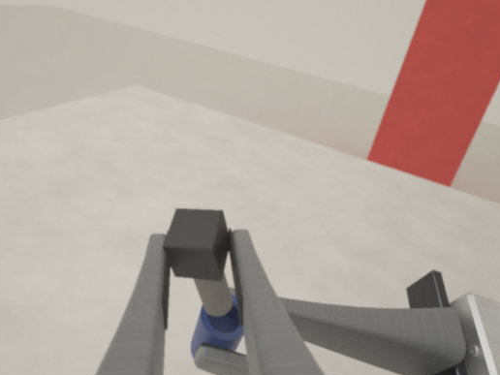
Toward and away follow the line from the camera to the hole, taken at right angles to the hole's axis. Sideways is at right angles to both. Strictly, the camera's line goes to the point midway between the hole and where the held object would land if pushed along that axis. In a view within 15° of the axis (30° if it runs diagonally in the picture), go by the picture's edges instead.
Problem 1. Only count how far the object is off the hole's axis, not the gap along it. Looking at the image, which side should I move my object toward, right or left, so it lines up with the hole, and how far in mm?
Right, 4 mm

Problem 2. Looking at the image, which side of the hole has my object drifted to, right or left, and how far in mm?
Left, 4 mm

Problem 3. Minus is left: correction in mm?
4 mm

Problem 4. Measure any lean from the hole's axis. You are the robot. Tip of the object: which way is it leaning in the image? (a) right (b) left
a

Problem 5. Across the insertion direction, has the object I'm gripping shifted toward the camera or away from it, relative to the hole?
It has shifted away from the camera.

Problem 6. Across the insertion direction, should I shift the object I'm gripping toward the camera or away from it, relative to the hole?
I should shift it toward the camera.

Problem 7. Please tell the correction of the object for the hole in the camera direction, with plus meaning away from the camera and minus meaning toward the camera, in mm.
-2 mm
